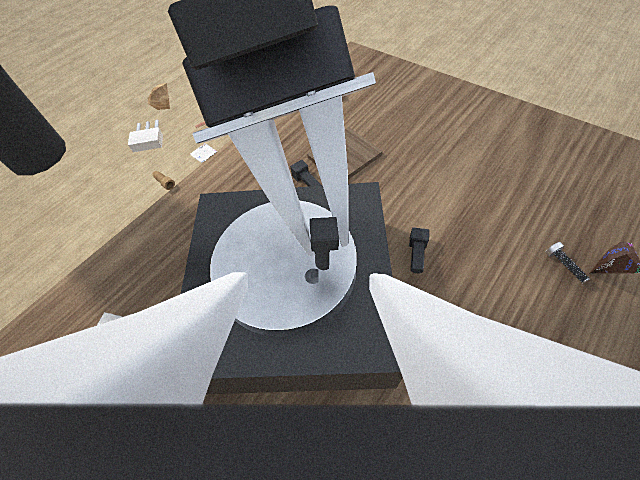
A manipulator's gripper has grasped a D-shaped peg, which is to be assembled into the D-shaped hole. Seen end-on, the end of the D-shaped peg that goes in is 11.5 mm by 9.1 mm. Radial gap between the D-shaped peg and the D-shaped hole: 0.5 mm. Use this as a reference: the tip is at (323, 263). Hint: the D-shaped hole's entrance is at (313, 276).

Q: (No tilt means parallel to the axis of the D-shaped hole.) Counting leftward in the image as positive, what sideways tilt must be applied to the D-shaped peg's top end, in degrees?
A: 4°
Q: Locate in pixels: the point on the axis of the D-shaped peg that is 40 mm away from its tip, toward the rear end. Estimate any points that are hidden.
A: (323, 230)
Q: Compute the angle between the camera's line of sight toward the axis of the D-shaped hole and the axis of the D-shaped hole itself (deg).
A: 27°
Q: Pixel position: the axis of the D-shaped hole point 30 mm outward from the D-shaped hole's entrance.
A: (309, 255)
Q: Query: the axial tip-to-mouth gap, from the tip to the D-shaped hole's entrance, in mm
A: 18.1 mm
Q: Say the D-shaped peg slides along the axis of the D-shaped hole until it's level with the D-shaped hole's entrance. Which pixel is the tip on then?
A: (325, 275)
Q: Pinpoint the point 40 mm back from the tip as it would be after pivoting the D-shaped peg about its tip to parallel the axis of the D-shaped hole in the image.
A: (319, 230)
